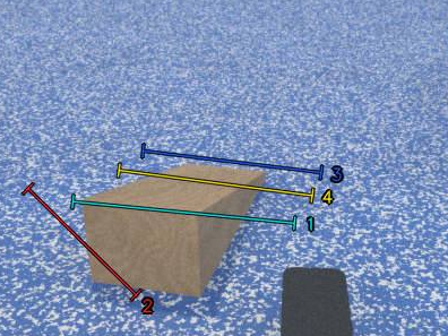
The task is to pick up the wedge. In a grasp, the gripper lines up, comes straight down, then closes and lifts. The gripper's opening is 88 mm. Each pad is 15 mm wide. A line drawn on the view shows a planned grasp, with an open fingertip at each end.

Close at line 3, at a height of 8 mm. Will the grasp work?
No.
